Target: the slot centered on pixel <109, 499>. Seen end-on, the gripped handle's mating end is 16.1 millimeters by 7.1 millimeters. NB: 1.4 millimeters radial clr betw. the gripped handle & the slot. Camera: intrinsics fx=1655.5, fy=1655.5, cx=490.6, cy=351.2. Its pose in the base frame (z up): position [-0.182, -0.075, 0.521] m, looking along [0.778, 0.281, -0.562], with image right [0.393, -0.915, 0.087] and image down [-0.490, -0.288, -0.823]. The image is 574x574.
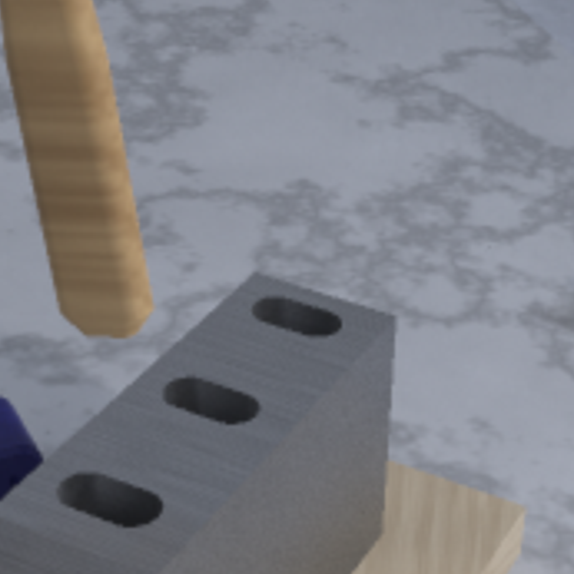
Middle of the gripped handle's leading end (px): [111, 331]
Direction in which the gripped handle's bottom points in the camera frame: [0.07, 0.88, 0.47]
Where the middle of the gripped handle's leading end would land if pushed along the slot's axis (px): [117, 452]

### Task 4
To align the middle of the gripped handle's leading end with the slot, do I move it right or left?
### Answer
Left

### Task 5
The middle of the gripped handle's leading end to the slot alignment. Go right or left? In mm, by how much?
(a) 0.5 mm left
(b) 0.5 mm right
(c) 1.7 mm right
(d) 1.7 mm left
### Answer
d

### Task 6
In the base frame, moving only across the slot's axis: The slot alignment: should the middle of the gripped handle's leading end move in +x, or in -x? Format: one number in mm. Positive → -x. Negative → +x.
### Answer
+11.0

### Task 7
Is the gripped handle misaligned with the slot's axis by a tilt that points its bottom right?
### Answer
Yes

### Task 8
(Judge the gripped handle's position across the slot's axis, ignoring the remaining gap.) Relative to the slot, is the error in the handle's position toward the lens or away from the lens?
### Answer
Away from the lens

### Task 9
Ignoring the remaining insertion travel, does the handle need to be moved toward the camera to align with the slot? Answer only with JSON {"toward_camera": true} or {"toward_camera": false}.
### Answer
{"toward_camera": true}

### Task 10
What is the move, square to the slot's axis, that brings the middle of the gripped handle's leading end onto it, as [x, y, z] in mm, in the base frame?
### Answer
[-11.0, -5.9, 0.0]

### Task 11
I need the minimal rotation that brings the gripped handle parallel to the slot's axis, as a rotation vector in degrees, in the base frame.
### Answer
[11, -2, 0]

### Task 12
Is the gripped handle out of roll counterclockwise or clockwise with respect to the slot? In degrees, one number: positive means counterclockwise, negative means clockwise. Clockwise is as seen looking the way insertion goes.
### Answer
+9

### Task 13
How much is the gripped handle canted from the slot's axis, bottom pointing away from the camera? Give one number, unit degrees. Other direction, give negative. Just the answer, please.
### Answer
-8

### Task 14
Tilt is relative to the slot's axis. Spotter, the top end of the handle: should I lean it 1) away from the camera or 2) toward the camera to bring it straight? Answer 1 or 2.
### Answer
2

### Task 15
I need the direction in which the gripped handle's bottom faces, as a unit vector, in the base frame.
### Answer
[-0.04, -0.18, -0.98]
